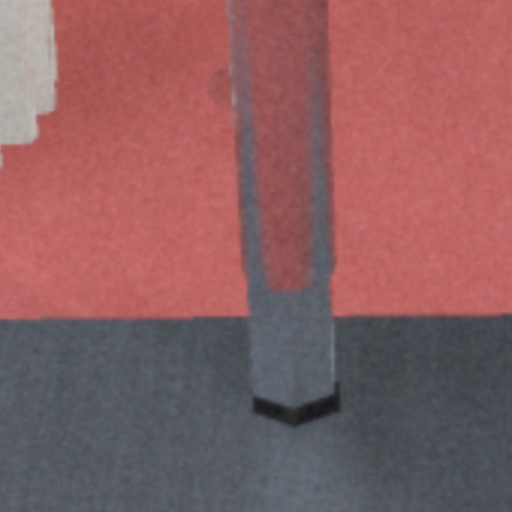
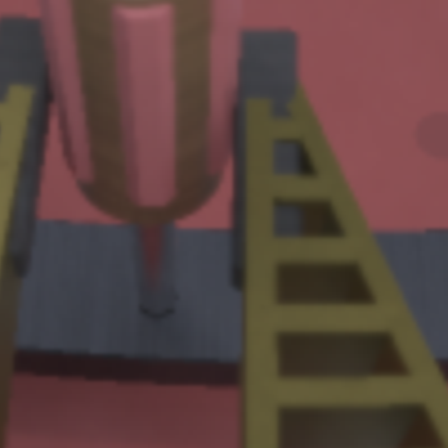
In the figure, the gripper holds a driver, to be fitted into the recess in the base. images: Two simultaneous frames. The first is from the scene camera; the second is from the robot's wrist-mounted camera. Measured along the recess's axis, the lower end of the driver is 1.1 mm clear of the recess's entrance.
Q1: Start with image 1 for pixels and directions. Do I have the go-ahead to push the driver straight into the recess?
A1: Yes. It's lined up and straight, so slide it straight in.
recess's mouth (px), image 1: (296, 397)
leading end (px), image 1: (294, 385)
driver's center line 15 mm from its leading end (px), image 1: (286, 202)
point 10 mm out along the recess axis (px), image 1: (291, 278)
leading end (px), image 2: (157, 298)
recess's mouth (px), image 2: (157, 301)
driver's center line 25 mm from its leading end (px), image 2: (153, 233)
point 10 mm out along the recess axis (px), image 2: (155, 276)
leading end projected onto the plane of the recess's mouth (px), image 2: (157, 301)
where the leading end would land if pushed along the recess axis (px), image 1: (294, 397)
